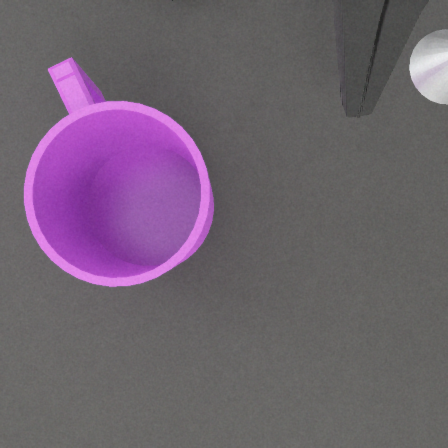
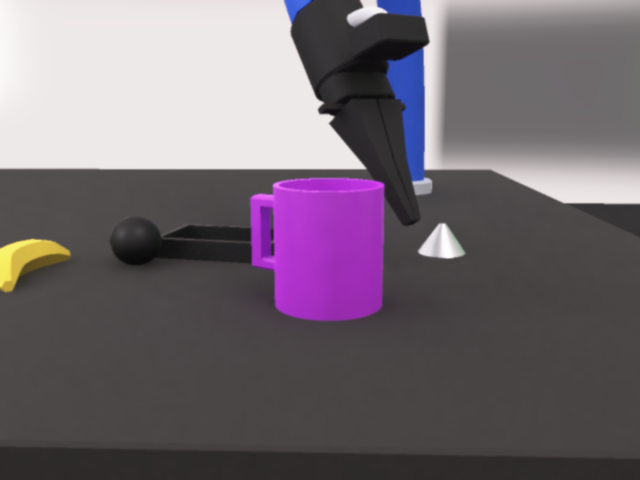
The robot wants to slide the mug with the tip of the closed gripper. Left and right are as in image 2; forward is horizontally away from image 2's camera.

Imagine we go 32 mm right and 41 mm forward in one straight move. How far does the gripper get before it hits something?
All the way
